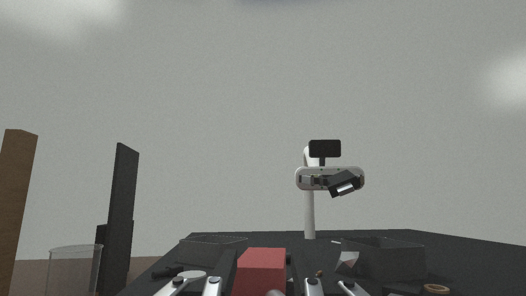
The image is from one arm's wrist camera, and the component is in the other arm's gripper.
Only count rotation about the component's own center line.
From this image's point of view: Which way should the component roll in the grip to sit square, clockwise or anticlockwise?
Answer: clockwise
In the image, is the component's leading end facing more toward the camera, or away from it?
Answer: toward
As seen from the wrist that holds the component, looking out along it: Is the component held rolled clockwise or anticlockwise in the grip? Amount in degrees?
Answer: 23 deg clockwise
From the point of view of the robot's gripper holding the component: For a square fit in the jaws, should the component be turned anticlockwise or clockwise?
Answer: anticlockwise
